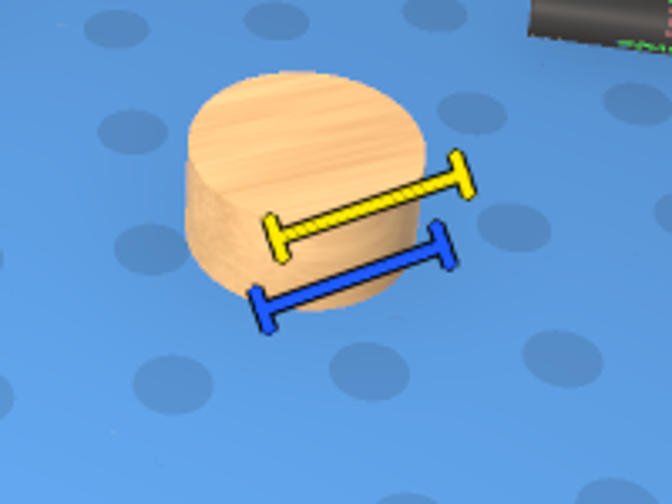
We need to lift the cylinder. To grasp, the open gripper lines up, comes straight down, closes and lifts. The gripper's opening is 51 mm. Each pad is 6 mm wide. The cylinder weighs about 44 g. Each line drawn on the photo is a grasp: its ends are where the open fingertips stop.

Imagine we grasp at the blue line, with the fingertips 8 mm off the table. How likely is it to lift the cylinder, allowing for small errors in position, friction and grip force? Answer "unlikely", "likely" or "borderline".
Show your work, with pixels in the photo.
Open fingertips: (262, 309) and (443, 245)
Way in: clear.
The fingers overlap it by 20 mm from their tips.
They only catch its edge, so the first finger pushes it aside.
Answer: unlikely
